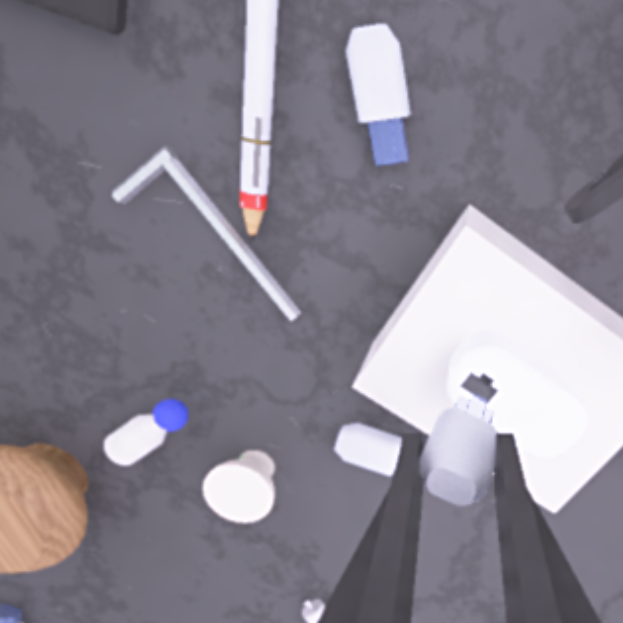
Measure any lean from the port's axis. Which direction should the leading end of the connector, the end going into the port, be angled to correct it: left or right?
left
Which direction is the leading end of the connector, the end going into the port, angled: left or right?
right
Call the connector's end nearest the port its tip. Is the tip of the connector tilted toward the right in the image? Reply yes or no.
yes
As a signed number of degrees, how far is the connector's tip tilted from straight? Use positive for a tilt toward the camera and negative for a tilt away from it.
-4.2°
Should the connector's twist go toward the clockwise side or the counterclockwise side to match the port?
clockwise
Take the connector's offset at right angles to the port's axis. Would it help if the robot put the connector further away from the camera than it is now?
Yes
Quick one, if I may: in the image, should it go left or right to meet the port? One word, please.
right
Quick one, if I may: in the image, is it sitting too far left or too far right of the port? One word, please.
left
